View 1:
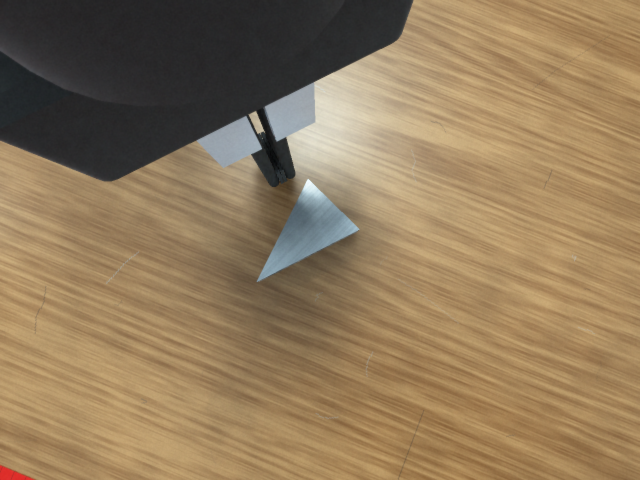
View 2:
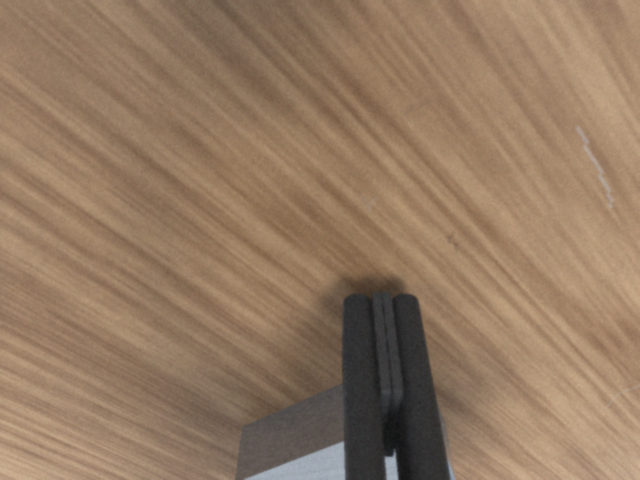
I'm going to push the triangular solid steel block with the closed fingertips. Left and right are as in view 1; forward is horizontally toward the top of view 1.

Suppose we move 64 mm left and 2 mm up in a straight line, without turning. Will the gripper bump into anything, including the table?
No.
